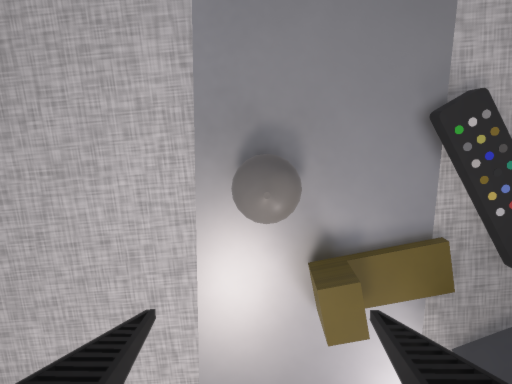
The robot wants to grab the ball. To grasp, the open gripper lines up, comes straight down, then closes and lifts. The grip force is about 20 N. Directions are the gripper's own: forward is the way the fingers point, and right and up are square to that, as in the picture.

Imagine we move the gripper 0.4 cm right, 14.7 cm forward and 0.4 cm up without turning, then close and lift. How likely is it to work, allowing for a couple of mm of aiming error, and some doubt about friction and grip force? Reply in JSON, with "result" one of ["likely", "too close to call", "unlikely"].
{"result": "unlikely"}
